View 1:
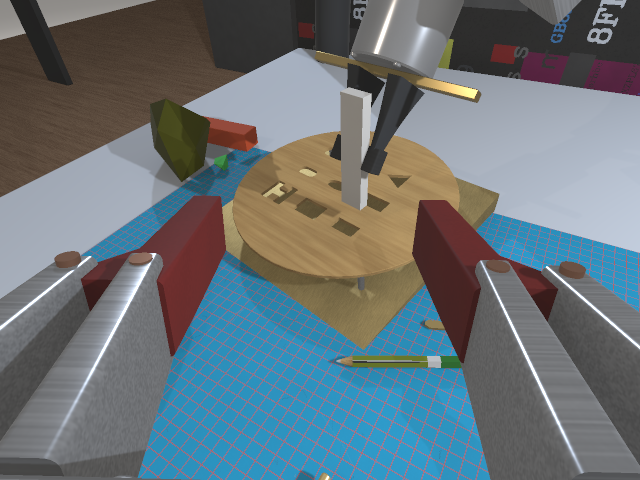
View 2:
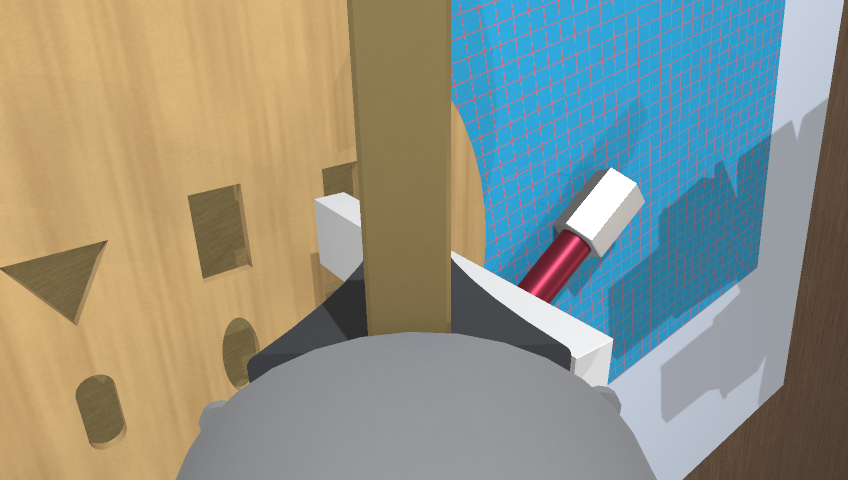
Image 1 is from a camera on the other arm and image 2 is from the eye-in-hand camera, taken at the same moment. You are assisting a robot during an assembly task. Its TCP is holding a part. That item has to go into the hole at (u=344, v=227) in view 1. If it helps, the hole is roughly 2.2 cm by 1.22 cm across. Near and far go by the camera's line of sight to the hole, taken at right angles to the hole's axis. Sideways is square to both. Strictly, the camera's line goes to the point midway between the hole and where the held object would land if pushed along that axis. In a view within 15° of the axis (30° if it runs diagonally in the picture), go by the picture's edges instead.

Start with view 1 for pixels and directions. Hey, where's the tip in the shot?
(354, 203)

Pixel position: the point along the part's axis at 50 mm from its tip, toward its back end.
(354, 146)

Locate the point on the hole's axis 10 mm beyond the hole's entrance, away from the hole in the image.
(344, 217)

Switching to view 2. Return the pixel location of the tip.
(331, 227)

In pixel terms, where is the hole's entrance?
(342, 200)

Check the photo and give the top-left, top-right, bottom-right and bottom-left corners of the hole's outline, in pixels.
(321, 169), (357, 160), (361, 228), (328, 238)

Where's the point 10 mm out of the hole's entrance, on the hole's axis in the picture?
(361, 208)

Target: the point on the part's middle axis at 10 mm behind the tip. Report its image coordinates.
(349, 239)

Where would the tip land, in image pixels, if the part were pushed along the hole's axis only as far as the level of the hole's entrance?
(303, 212)

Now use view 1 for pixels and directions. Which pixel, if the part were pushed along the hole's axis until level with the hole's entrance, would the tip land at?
(354, 217)

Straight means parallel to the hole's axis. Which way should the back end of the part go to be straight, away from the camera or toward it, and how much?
Toward the camera, 3 degrees.

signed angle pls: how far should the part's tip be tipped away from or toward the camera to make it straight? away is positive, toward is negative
+3°

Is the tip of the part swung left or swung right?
It's swung left.

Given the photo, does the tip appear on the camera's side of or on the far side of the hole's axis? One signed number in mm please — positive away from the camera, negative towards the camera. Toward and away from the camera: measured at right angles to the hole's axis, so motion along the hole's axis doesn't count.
10

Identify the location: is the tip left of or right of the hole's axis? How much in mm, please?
right, 9 mm

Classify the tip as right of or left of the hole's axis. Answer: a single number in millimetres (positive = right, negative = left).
9

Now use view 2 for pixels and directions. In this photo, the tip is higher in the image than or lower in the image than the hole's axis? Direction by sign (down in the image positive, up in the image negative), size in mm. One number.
8

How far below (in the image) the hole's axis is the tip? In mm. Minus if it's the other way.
8
